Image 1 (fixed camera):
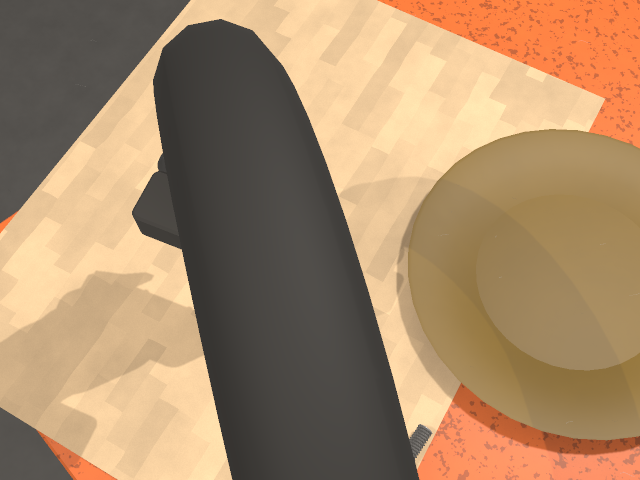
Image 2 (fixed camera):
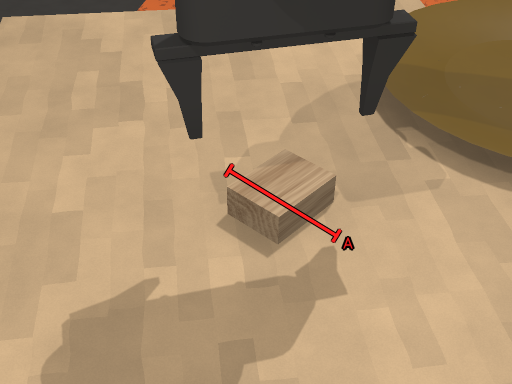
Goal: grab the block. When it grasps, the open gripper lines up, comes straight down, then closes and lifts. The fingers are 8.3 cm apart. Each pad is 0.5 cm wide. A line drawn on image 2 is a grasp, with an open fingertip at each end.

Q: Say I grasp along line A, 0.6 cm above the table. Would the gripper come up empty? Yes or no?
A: No

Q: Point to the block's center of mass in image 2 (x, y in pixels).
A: (281, 194)
